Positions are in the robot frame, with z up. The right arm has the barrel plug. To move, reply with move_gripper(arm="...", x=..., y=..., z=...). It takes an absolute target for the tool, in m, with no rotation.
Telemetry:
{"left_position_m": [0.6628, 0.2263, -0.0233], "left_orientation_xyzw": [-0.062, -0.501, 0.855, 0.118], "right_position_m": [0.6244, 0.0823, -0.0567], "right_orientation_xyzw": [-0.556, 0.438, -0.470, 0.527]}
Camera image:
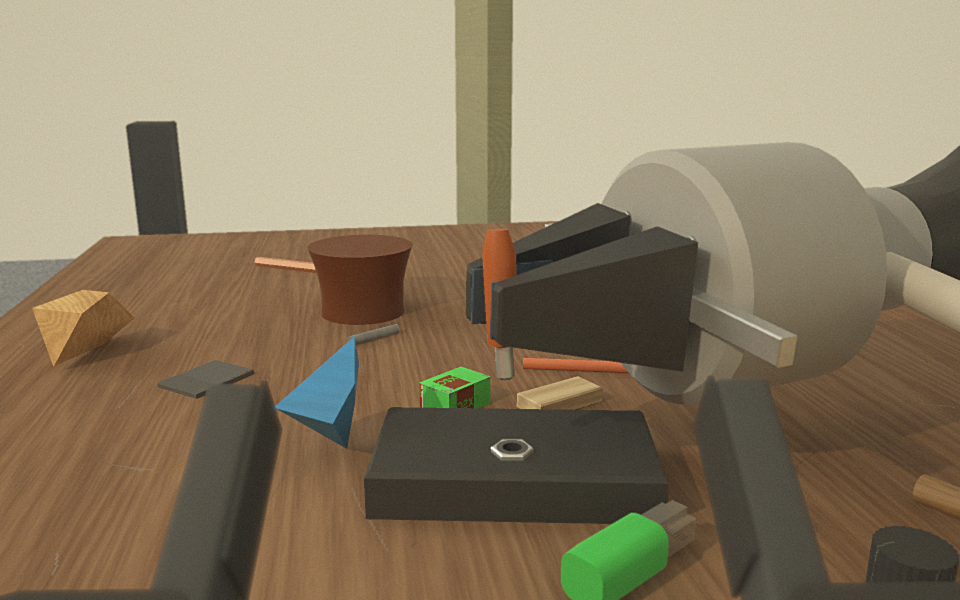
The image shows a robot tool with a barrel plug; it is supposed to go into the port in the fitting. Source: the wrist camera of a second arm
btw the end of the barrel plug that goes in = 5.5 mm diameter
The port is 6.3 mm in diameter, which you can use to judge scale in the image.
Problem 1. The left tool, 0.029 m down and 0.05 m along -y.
move_gripper(arm="left", x=0.6628, y=0.1763, z=-0.0523)
